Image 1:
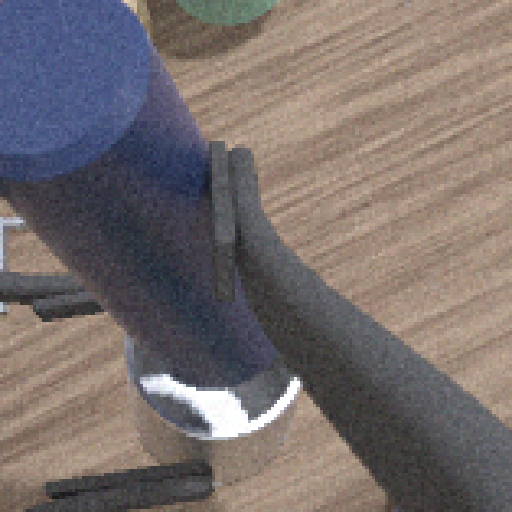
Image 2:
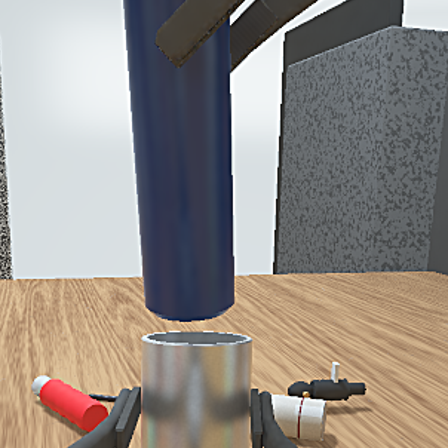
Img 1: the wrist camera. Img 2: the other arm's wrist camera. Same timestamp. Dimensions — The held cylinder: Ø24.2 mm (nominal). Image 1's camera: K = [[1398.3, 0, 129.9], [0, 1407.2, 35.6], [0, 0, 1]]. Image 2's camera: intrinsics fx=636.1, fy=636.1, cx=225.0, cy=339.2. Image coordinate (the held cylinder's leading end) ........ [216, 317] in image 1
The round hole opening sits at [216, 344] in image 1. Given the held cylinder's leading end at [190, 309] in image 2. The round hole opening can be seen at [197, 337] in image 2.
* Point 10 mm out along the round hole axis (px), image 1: [217, 325]
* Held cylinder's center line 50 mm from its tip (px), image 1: [128, 195]
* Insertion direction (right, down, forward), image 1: [0.03, 0.48, 0.87]
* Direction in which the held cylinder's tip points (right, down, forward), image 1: [0.28, 0.48, 0.83]
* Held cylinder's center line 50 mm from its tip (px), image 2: [181, 112]
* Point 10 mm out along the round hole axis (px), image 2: [197, 300]
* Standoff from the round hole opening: 0.0076 m
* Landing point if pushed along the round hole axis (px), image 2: [189, 337]
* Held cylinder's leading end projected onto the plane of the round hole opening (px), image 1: [215, 332]
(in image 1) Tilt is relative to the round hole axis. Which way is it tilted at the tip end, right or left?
right
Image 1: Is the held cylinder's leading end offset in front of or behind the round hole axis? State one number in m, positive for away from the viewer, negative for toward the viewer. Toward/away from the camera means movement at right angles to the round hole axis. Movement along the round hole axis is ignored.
0.0020
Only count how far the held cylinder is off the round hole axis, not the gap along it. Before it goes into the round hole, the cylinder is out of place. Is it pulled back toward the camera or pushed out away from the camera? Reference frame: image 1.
Pushed out
